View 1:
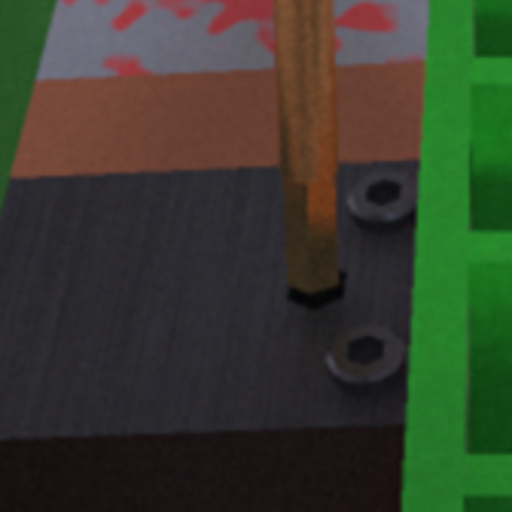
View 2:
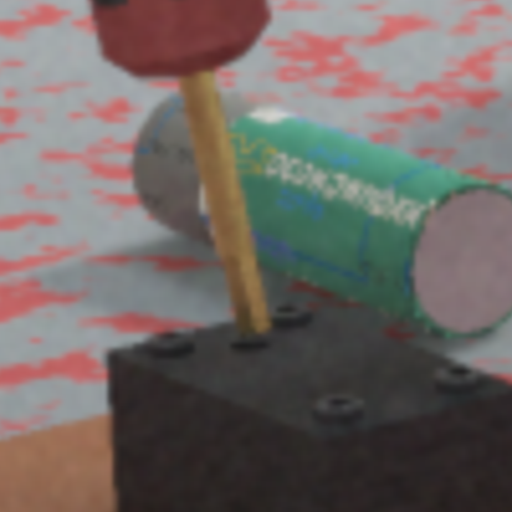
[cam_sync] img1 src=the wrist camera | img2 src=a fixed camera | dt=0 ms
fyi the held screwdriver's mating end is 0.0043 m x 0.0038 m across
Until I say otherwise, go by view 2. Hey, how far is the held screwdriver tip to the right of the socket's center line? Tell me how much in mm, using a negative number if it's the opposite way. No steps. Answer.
1

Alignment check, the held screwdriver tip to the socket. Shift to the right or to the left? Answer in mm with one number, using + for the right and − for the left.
-1

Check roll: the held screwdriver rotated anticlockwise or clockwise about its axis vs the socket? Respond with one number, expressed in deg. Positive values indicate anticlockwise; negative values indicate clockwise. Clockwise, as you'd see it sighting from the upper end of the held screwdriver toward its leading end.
2.8

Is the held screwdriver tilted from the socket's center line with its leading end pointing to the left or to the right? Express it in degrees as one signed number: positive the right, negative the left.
9.4

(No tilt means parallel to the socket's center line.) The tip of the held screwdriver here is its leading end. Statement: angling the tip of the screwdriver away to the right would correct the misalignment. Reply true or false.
false

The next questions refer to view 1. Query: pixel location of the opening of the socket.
(316,286)

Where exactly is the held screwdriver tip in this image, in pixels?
(313,277)

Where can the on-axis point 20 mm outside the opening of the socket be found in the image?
(279,82)

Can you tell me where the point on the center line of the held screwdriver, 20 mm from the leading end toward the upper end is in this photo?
(304,49)

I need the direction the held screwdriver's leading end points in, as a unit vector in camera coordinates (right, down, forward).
[0.00, 0.91, 0.41]

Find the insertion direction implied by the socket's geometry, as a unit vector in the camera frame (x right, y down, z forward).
[0.10, 0.85, 0.52]

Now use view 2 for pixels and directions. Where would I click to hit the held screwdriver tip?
(254,331)

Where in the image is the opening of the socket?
(250,345)

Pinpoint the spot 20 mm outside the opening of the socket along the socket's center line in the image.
(241,178)

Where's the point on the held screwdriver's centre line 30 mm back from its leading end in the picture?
(198,85)

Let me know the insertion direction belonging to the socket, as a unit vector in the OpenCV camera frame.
[0.06, 0.95, 0.30]

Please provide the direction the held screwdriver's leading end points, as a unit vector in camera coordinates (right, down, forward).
[0.23, 0.93, 0.28]

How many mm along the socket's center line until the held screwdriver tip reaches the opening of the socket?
2 mm

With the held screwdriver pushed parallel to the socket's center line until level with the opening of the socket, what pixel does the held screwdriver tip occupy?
(255,344)

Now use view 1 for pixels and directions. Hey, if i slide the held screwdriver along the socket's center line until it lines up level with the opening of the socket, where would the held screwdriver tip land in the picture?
(315,293)

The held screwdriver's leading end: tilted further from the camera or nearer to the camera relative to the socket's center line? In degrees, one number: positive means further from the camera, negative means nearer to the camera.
-6.4

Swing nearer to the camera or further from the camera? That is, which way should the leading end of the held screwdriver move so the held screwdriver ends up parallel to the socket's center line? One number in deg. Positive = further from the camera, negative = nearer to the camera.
6.4

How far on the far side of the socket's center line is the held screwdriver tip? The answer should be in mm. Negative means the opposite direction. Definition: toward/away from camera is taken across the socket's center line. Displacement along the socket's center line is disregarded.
-1
